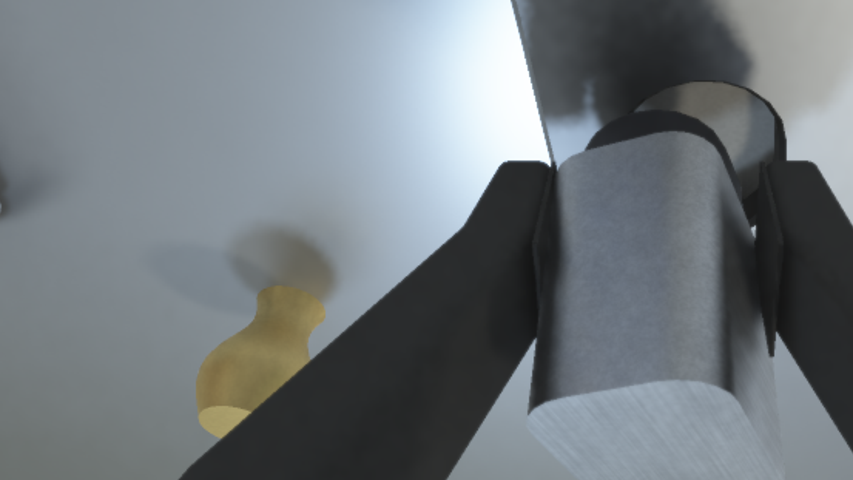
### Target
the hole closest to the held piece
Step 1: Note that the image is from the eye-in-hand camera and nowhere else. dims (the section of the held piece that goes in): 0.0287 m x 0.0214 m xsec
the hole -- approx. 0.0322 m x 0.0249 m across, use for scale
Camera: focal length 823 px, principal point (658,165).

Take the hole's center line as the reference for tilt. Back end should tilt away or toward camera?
toward

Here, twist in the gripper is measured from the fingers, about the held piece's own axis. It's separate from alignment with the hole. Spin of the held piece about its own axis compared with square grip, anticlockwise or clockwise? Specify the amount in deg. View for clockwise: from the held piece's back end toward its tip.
Anticlockwise, 19°

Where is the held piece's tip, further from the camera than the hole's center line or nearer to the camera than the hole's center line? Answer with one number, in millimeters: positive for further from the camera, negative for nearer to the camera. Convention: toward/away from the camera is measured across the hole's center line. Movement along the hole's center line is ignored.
-4.7

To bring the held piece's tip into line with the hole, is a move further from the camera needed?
Yes

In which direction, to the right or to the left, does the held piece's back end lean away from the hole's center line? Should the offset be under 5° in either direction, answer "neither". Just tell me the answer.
neither

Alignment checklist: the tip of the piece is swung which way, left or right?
right

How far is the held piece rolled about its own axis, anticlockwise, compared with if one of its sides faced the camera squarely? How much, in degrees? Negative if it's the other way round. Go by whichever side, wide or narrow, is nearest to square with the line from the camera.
18

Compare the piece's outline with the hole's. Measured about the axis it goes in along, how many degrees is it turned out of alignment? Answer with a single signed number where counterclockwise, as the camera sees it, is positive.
+14 degrees

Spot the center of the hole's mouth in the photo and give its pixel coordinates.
(701,167)

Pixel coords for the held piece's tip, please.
(663,175)

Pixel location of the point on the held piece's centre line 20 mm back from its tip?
(664,286)

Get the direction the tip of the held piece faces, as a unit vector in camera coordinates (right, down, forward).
[0.00, -0.73, 0.69]

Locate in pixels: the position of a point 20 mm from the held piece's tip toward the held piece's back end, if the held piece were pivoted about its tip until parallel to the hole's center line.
(671,278)

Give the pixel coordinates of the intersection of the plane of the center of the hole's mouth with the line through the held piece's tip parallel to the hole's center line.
(661,149)
